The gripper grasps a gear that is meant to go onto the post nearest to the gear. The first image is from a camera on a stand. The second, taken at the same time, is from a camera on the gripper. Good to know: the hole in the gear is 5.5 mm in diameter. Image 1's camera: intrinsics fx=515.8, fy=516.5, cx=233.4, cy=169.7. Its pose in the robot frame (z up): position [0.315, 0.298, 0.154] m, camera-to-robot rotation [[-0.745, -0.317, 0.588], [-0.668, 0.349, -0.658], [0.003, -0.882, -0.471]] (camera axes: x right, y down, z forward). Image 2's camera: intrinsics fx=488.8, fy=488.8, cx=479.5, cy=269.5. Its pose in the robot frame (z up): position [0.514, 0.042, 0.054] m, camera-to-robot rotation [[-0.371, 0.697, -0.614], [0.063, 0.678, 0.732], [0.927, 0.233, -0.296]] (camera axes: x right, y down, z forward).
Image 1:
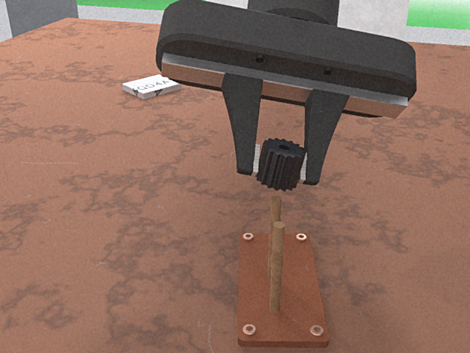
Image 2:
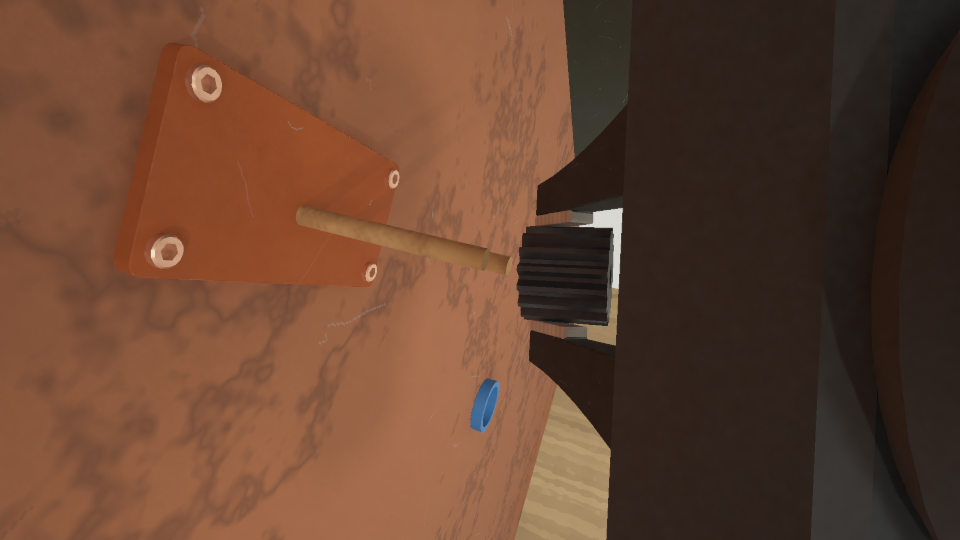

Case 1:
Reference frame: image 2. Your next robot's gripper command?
Tilt the gear's rear end 11 deg toward the bottom of the picture, pivoting on its leading end. Shift the gear 0.5 mm toward the top of the picture. Then slide it straight on.
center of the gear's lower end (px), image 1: x=276, y=180
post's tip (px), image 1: x=276, y=198
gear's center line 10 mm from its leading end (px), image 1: x=280, y=162
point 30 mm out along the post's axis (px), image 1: x=278, y=142
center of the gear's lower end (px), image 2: x=527, y=272
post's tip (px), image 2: x=485, y=259
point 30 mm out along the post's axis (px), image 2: x=619, y=292
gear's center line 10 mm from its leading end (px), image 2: x=573, y=274
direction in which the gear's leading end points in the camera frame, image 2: [-0.95, -0.05, 0.31]
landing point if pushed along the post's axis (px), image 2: x=484, y=262
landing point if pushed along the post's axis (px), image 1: x=275, y=198

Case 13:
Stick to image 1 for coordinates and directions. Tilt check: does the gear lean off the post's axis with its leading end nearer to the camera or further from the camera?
nearer
